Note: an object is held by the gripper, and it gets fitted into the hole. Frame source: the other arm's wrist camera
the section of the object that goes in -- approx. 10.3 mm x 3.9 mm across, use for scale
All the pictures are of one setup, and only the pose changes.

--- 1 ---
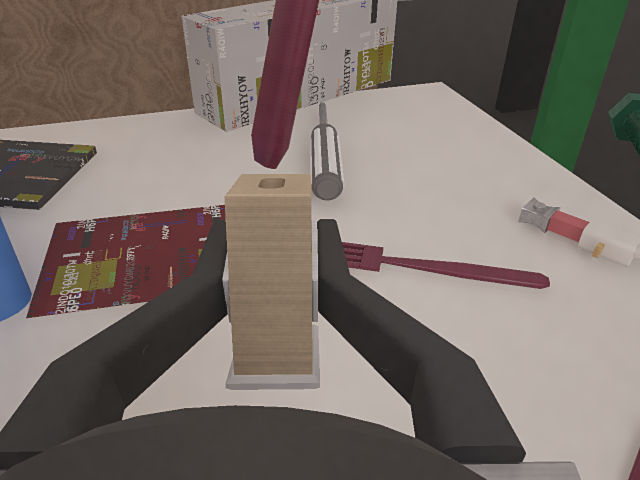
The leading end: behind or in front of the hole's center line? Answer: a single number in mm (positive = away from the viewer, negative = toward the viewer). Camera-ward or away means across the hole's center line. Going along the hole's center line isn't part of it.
-12.6
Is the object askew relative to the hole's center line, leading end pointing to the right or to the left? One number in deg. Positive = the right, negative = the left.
-13
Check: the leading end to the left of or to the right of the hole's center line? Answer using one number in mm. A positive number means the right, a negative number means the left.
-1.2
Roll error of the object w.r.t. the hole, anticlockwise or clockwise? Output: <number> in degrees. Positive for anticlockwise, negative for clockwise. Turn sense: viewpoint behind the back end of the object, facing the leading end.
28
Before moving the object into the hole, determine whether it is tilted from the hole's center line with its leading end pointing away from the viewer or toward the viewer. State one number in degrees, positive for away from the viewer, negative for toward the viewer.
2
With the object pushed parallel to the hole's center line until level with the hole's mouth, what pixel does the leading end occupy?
(266, 196)
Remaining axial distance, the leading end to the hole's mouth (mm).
5.6 mm

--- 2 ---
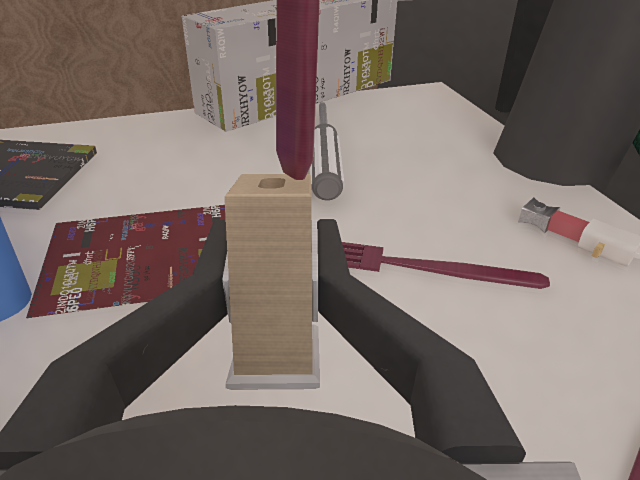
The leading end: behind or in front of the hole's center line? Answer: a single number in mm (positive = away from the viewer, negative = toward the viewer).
-2.3
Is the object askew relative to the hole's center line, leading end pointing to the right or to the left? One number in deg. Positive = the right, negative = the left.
-2
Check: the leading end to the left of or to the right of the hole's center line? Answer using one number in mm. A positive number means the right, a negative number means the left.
4.2
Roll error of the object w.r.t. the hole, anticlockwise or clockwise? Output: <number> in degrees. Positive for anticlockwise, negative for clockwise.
32
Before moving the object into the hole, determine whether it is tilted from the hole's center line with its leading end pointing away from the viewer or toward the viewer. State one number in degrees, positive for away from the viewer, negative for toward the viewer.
10
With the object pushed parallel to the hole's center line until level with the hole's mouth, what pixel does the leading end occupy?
(293, 184)
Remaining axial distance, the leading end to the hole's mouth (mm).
1.9 mm

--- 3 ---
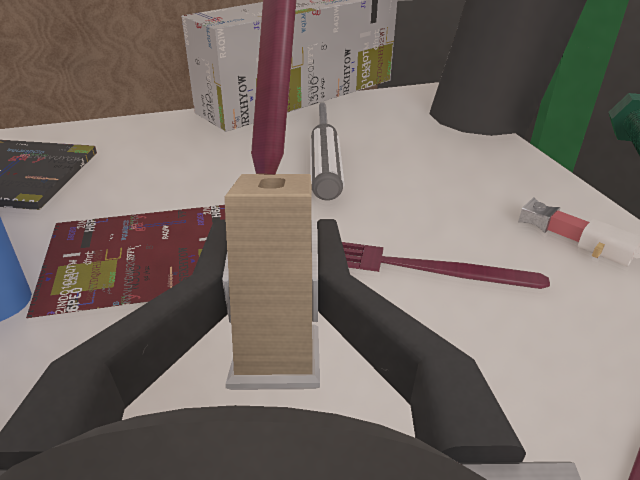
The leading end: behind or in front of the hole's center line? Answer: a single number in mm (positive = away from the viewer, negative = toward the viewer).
0.6
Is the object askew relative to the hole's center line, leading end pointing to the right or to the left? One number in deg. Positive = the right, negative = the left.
-6
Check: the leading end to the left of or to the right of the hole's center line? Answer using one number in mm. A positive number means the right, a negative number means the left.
-1.3
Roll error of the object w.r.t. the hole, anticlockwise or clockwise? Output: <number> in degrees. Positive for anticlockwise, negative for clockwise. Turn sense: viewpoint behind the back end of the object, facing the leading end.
27
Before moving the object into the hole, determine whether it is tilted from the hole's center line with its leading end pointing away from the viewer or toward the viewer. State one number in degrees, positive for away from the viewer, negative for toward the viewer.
-12
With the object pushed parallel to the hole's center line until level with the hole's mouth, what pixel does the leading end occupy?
(265, 182)
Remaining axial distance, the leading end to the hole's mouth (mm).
1.6 mm

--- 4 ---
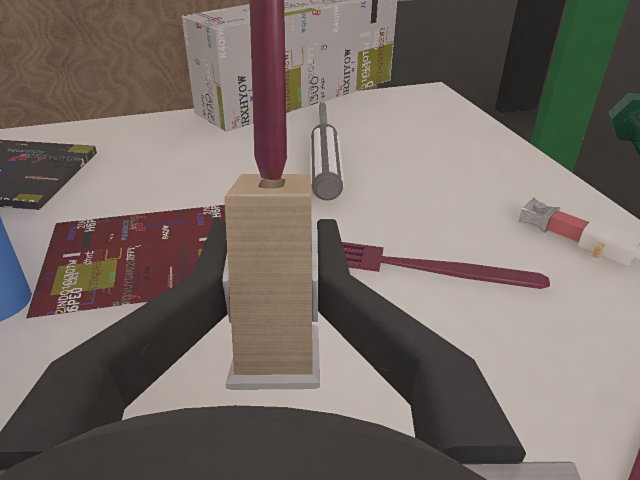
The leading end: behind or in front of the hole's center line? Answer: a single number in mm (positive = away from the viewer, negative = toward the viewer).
-1.4
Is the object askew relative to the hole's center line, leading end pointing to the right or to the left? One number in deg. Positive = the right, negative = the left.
0
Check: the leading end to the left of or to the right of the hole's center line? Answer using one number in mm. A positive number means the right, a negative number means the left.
-0.2
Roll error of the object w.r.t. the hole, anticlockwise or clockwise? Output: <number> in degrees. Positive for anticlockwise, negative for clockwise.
26
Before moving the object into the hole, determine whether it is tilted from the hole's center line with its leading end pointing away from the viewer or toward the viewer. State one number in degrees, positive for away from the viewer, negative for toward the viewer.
-5
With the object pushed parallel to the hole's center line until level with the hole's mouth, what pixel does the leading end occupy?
(271, 184)
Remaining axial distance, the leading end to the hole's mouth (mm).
1.1 mm
